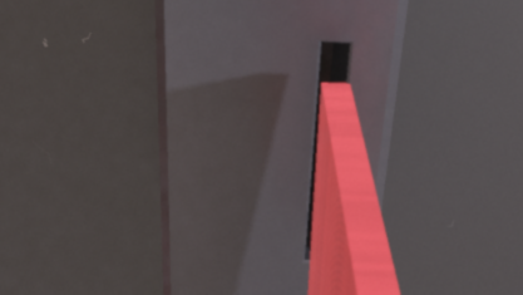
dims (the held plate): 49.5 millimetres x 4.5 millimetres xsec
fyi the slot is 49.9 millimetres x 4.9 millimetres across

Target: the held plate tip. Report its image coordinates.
(326, 212)
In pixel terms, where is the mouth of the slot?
(325, 161)
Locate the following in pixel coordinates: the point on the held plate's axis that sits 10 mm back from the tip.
(331, 251)
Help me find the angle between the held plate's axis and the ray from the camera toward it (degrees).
37
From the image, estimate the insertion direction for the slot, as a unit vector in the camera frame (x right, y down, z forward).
[0.09, -0.44, 0.89]
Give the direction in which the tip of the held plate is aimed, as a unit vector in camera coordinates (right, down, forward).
[0.05, -0.33, 0.94]
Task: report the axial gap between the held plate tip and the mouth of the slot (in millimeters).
10.2
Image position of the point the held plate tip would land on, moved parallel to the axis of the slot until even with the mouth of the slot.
(324, 172)
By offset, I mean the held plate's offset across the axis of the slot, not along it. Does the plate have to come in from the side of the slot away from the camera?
Yes
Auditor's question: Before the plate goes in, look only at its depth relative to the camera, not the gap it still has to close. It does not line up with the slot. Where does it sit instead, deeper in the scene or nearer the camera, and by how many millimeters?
Deeper in the scene, 2.5 mm
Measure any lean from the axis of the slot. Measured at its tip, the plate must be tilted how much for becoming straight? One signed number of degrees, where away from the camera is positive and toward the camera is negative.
-7°
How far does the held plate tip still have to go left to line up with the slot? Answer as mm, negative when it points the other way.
-0.4
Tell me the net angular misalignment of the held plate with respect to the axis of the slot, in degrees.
7
